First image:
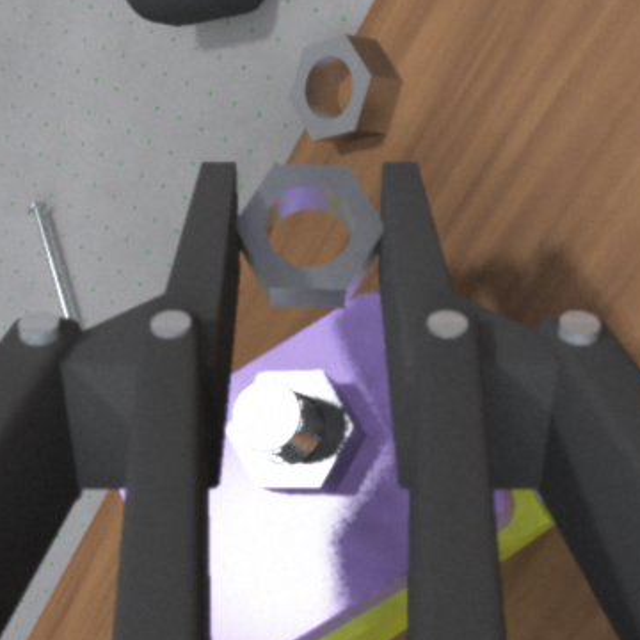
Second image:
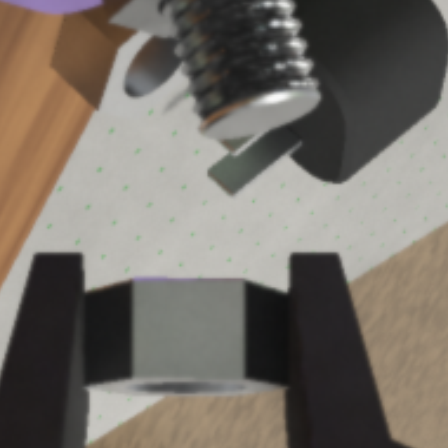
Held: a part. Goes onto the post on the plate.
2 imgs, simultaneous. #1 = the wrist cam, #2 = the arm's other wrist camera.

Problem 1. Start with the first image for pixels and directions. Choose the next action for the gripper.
Tilt the part's rear end 16.1° left, pivoting on its leading end. Shift the part 10.2 mm left and 23.7 mm down in the image. Then slide it straight on.
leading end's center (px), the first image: (309, 247)
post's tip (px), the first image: (265, 415)
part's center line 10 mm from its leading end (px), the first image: (309, 226)
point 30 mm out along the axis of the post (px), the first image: (196, 375)
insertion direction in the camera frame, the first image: [0.28, 0.31, 0.91]
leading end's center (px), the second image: (186, 291)
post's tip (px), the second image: (261, 118)
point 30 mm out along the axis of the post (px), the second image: (355, 431)
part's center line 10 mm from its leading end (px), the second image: (186, 386)
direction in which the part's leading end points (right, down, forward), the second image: [0.00, -1.00, 0.10]
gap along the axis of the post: 10.2 mm
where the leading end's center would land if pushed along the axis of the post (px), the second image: (159, 200)
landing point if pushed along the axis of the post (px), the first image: (326, 266)
